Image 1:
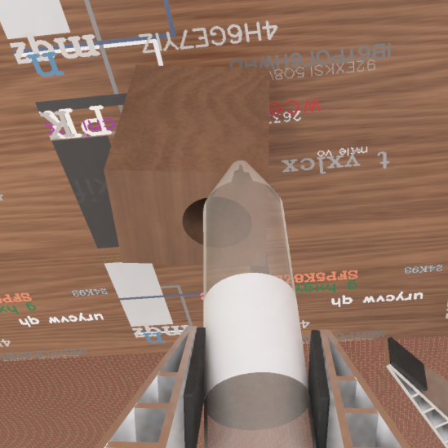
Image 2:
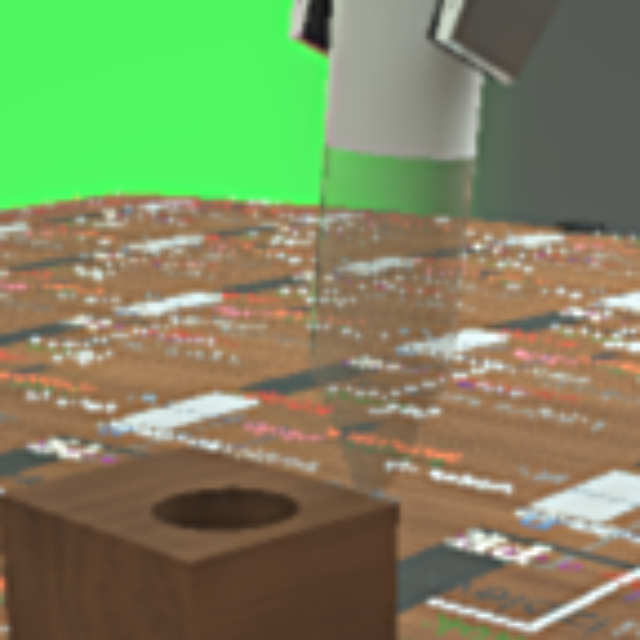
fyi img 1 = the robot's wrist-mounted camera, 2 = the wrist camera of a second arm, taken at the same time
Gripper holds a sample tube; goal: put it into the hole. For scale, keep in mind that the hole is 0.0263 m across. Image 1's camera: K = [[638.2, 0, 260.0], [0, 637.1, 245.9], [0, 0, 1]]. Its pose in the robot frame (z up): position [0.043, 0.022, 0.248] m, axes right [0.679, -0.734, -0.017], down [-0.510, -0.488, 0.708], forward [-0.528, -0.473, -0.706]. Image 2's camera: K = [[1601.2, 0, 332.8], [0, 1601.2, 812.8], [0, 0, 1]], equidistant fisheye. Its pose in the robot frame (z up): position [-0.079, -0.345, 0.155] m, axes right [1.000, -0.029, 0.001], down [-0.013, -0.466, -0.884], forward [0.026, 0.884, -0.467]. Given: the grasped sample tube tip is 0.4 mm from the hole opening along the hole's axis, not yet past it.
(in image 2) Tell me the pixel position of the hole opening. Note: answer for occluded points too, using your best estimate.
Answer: (225, 508)
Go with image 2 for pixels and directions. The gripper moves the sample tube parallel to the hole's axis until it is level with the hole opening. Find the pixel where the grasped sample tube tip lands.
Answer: (371, 488)
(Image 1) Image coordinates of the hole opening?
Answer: (217, 223)
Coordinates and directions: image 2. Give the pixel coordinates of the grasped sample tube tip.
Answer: (371, 486)
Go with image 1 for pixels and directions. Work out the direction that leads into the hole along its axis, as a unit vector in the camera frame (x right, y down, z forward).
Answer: [0.02, -0.71, 0.71]
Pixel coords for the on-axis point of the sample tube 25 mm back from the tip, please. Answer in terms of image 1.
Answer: (243, 215)
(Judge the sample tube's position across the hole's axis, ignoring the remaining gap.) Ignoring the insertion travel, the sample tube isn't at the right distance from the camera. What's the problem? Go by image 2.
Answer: It's too far from the camera.
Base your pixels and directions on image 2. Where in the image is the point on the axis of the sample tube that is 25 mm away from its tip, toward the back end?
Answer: (382, 354)
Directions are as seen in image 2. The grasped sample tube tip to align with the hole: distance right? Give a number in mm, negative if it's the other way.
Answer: -26.0
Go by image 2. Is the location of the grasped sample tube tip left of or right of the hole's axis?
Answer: right
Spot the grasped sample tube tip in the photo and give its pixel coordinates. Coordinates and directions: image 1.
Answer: (240, 167)
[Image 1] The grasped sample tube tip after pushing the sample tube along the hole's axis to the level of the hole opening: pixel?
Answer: (240, 167)
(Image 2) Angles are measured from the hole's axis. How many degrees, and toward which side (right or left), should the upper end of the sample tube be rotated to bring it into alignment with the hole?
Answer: 4° to the left
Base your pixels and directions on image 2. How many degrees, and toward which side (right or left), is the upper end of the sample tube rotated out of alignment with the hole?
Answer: 4° to the right
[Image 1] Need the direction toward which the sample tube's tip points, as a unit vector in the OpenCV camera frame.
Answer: [-0.07, -0.70, 0.71]
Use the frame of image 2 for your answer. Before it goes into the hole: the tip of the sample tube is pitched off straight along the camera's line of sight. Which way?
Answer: Away from the lens
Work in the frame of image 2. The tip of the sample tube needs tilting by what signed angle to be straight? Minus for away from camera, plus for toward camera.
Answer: +3°
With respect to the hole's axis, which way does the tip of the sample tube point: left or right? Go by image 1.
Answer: left
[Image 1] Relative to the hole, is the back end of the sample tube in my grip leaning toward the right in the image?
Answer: Yes
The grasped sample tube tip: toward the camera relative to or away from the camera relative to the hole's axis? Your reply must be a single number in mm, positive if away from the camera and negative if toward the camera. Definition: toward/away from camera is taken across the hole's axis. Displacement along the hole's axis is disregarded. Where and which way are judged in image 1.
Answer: -27.7
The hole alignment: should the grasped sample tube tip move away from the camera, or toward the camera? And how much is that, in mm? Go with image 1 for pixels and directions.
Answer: 27.7 mm away
